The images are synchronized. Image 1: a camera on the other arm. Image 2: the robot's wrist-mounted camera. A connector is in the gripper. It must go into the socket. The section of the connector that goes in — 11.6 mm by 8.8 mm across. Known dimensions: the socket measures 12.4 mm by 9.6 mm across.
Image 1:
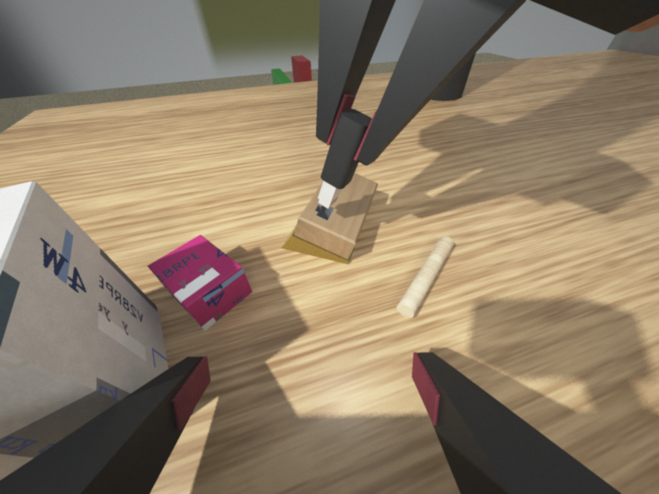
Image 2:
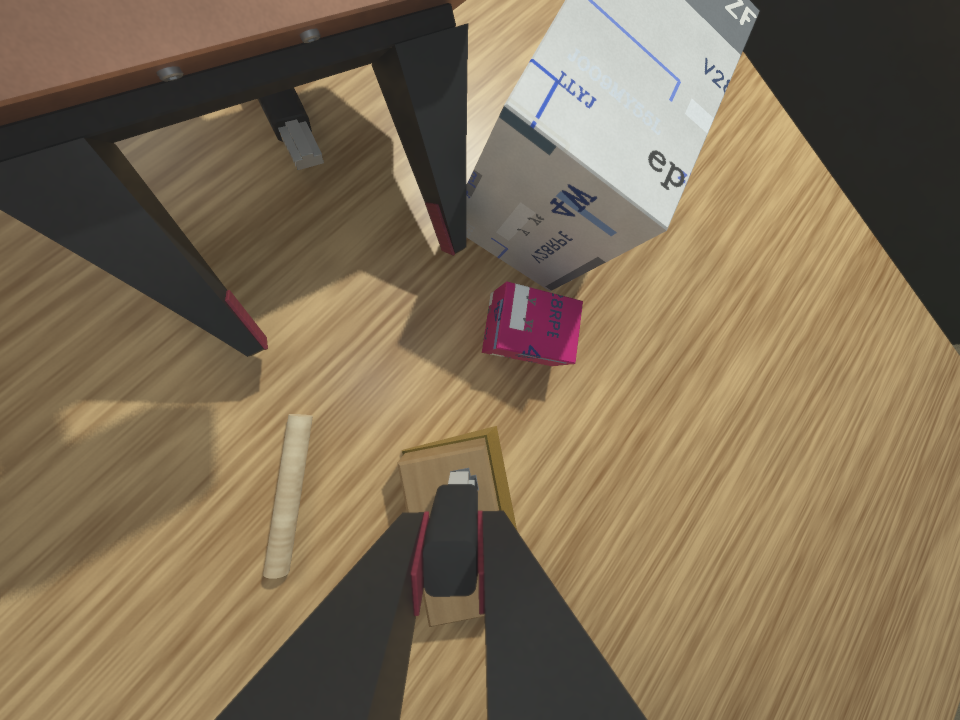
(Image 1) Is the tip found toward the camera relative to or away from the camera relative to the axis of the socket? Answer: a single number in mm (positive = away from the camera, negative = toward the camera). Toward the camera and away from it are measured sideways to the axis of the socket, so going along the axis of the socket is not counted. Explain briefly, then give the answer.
Image 1: tip at (327,201), socket at (325,211)
Image 2: tip at (459,486), socket at (462,485)
Let g be the gap along the axis, d the offset away from image 1's camera, and s the offset to the right in image 1
s ≈ -0.5 mm
In image 1 it looks 6.0 mm out along the axis: 0.75 g + 0.67 d = 6.0
In image 2 it looks 0.6 mm out along the axis: 0.33 g + 0.85 d + 0.42 s = 0.6
Solving: g = 10.9 mm, d = -3.3 mm
Answer: -3.3

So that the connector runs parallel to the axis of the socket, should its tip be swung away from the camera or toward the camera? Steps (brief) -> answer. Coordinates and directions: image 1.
If it were straight, the connector would be seen about 51° from end-on
It's seen about 54° from end-on
Its back end leans 54 - 51 = 3° away from the camera, so its tip points toward the camera
Answer: away

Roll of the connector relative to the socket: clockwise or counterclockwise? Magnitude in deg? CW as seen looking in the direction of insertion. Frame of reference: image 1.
clockwise, 10 degrees

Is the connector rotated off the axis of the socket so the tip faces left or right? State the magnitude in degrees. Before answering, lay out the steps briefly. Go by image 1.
Tip at (327,201)
30 mm back along its center line: (345,153)
If it were straight, that would be at (344,155)
The difference has a component of 0.6 px right
At about 2.08 px/mm, that's 0.6 / 2.08 = 0.3 mm
Its back end leans asin(0.3 / 30) = 1° that way, so its tip points left
Answer: left, 1 degree
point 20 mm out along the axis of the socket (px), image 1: (334,185)
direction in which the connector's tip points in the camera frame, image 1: [-0.28, 0.64, 0.71]
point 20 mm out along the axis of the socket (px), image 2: (459,505)
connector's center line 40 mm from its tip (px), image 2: (452,550)
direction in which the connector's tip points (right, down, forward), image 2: [-0.01, -0.06, 1.00]
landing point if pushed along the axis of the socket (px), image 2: (461,477)
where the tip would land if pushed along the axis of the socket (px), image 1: (323,214)

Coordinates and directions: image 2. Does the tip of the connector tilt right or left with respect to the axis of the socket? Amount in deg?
left, 1 degree

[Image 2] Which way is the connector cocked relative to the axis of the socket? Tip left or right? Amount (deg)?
left, 1 degree
